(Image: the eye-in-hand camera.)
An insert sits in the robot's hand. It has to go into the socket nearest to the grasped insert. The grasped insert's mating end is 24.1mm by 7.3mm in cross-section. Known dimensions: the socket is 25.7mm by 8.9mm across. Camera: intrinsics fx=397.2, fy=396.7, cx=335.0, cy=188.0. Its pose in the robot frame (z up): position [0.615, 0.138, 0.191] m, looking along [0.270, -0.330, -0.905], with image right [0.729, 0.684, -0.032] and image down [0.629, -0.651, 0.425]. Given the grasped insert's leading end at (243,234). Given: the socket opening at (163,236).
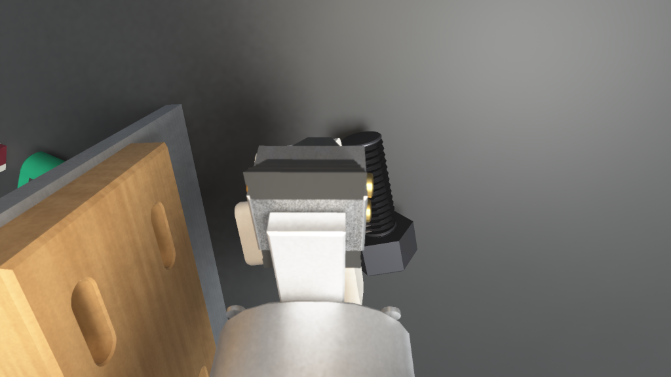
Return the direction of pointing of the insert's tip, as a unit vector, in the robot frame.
[-0.59, -0.80, -0.05]
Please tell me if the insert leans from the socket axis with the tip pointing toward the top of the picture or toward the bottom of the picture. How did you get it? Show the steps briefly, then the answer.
Tip at (243,234)
10 mm back along its center line: (269,231)
If it were straight, that would be at (270,233)
The difference has a component of 2.4 px toward the top of the picture
At about 2.79 px/mm, that's 2.4 / 2.79 = 0.9 mm
Its back end leans asin(0.9 / 10) = 5° that way, so its tip points toward the bottom of the picture
So: Down
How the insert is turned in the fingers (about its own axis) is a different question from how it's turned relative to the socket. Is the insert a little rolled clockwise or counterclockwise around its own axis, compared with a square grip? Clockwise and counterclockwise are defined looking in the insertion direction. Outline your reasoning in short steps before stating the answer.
Across its tip, its midline runs from (236,204) to (249,263)
Square in the fingers, that would run from (231,213) to (253,253)
So it's rolled about 30° clockwise
So: Clockwise
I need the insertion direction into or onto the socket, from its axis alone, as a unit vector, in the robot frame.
[-0.69, -0.72, 0.00]
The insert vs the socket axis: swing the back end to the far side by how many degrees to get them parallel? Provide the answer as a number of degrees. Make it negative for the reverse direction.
6
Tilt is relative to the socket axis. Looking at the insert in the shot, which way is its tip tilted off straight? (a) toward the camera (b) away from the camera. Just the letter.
b
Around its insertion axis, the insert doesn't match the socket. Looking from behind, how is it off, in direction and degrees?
Clockwise by 12°
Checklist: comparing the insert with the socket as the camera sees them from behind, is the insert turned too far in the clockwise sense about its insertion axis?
Yes
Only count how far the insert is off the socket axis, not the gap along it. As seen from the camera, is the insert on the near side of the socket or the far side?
far
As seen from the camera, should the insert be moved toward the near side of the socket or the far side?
near
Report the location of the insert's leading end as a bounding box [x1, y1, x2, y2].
[234, 204, 251, 264]
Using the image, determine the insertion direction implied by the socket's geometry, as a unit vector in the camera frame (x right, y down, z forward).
[-1.00, 0.03, 0.05]
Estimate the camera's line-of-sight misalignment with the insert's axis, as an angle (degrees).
68 deg
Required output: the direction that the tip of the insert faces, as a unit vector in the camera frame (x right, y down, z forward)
[-0.98, 0.13, 0.15]
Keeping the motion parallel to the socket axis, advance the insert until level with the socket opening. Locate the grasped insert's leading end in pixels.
(167,236)
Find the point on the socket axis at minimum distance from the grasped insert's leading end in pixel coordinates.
(241,234)
